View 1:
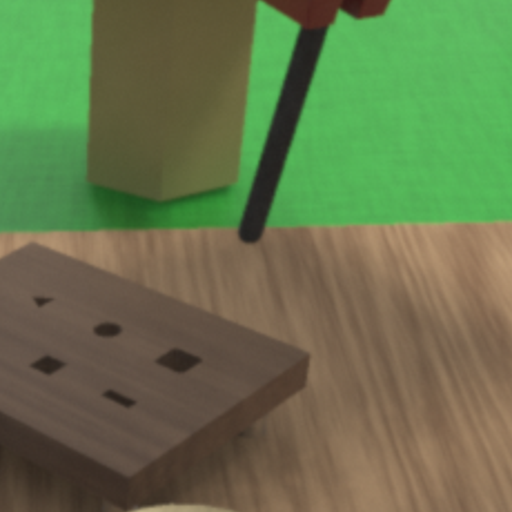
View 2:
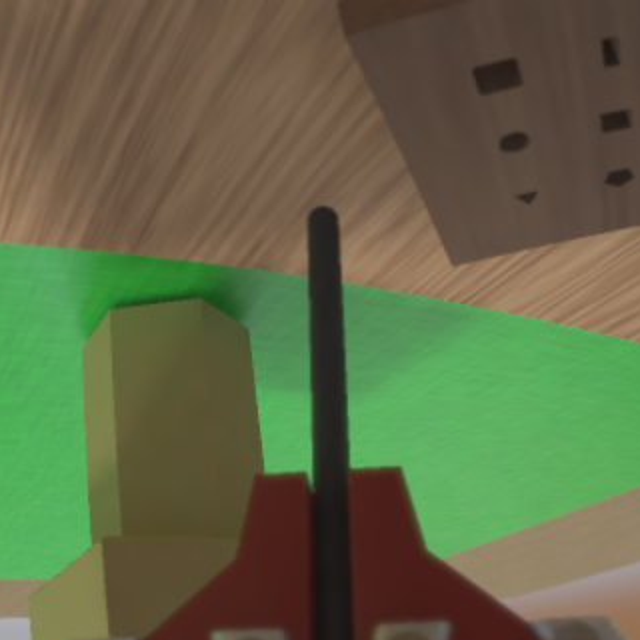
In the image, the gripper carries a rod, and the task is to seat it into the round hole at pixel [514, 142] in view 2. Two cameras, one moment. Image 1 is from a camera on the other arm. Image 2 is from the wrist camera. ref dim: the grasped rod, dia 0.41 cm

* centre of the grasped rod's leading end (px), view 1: (247, 242)
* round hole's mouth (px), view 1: (107, 329)
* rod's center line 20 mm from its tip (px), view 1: (282, 130)
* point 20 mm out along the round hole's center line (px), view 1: (112, 216)
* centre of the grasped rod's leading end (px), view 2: (322, 209)
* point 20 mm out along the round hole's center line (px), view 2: (550, 266)
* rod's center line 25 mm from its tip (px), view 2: (328, 373)
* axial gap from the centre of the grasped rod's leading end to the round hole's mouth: 8 mm
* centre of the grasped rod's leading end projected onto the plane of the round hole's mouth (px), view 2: (314, 163)
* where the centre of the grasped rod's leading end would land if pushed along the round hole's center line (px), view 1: (242, 284)
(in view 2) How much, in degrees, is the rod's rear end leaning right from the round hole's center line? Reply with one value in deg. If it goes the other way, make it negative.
-4
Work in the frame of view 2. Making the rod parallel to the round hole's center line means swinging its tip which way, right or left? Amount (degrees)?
4° left
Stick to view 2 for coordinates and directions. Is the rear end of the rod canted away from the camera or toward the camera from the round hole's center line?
toward
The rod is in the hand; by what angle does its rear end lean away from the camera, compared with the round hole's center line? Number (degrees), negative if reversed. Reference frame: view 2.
-9
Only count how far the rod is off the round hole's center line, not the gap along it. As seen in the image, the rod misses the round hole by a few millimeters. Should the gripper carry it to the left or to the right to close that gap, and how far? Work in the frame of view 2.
To the right, 27 mm
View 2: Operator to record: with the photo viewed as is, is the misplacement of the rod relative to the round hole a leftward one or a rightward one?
Leftward
